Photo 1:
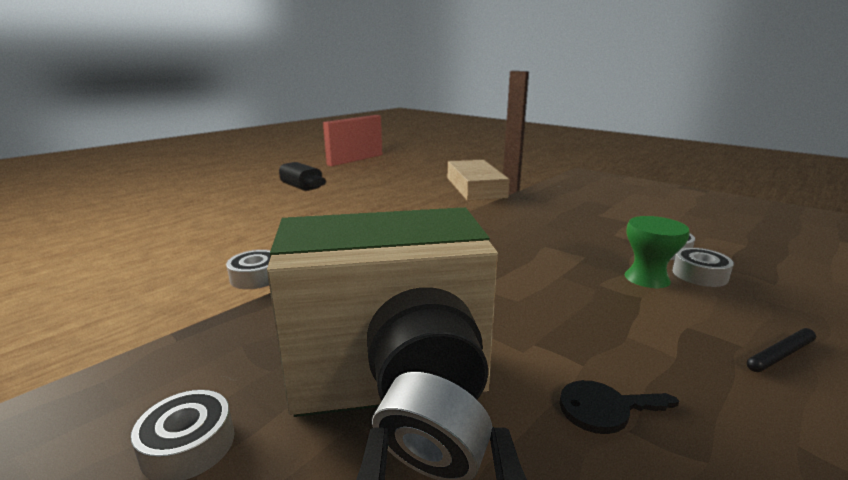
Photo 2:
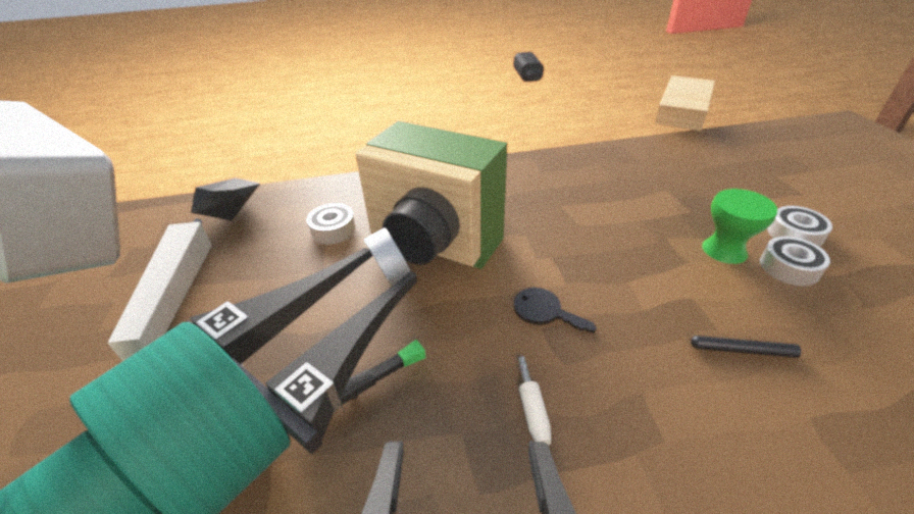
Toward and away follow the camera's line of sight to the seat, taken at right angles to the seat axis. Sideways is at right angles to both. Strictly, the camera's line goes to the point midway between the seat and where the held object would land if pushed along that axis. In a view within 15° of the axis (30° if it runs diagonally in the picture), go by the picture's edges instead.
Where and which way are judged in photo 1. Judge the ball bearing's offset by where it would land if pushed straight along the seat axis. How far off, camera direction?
2.7 mm too far from the camera.
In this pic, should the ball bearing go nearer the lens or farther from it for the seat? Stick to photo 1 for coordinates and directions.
Nearer
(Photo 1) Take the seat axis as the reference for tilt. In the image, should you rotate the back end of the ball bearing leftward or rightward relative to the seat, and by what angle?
Rightward, 37°
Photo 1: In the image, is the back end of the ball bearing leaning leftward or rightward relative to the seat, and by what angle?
Leftward, 37°
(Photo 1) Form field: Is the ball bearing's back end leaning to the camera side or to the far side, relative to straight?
The back end leans 8° to the far side.
